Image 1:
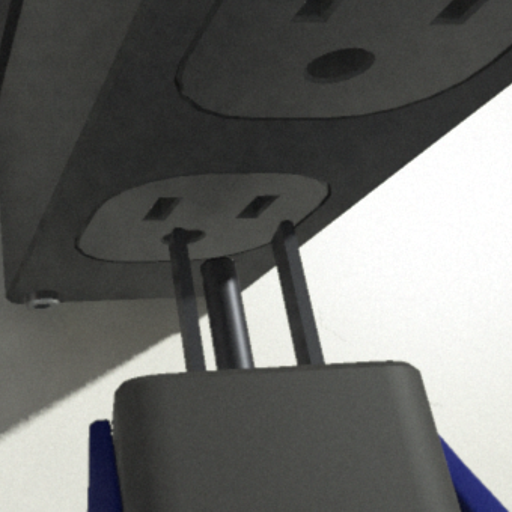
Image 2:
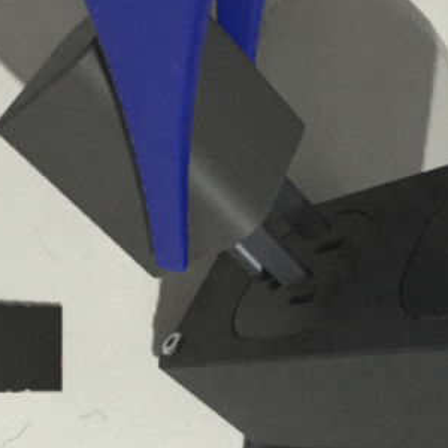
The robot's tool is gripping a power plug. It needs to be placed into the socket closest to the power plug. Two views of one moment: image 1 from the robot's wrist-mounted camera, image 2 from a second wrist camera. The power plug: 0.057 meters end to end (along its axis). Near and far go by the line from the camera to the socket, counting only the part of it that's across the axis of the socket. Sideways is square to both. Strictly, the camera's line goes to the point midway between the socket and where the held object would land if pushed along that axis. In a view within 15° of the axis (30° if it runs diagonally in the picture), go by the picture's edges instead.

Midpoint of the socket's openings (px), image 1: (196, 222)
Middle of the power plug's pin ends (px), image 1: (222, 246)
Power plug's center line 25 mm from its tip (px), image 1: (261, 463)
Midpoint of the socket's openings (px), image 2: (298, 274)
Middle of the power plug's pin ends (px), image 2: (289, 265)
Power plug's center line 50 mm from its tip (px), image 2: (102, 71)
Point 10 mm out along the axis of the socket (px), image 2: (264, 242)
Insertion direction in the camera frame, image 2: [0.70, 0.59, 0.40]
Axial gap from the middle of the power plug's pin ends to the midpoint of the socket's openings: 4.3 mm
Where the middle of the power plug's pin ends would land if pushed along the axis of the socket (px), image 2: (304, 279)
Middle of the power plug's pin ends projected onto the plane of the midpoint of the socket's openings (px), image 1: (216, 214)
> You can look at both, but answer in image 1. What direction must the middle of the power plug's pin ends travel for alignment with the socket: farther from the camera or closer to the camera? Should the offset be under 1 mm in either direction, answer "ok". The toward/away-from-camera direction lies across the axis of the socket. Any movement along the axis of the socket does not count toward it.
Farther
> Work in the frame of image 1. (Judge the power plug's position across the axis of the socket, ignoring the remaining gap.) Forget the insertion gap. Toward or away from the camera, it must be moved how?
Away from the camera
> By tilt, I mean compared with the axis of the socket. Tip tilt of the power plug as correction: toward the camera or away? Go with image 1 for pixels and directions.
As correction, the tip should be tilted 2° toward the camera.
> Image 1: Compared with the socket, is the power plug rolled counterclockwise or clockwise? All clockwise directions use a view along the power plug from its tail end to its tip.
Counterclockwise
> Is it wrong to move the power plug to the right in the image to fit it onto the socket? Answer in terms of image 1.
Yes
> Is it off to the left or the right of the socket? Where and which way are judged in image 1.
right
